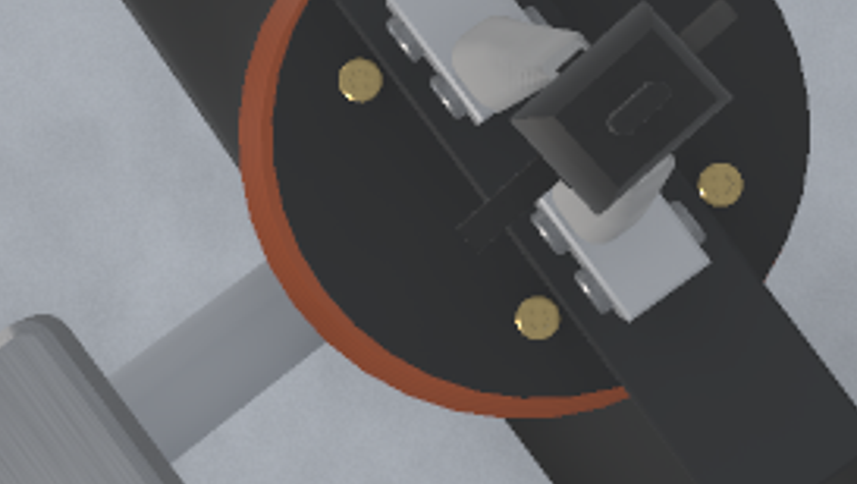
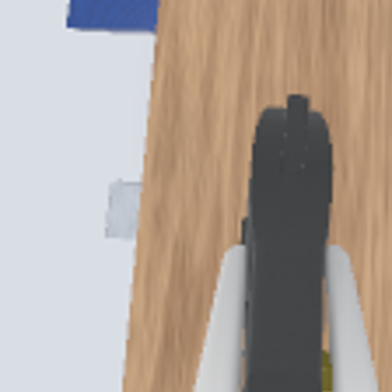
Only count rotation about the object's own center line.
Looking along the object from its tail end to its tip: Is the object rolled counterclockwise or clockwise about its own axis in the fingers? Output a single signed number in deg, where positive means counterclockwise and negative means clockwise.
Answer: -5
